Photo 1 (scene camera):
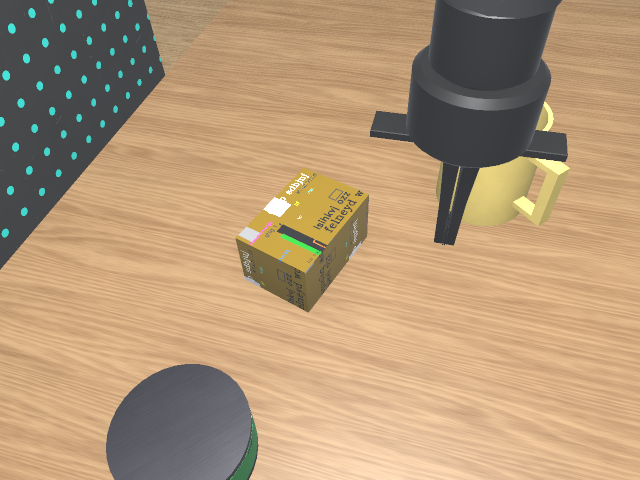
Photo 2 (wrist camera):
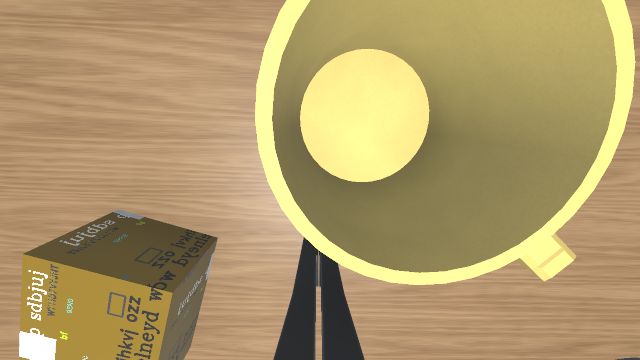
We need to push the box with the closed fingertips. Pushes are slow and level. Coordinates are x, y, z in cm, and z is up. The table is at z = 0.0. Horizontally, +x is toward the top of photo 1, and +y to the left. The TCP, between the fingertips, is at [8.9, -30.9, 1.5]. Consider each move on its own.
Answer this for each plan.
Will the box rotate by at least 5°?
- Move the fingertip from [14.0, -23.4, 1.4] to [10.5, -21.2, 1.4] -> No.
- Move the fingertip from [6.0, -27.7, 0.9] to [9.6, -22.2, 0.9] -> Yes.
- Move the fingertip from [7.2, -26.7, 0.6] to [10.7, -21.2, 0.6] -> Yes.
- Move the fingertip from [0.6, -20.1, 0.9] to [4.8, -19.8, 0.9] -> No.
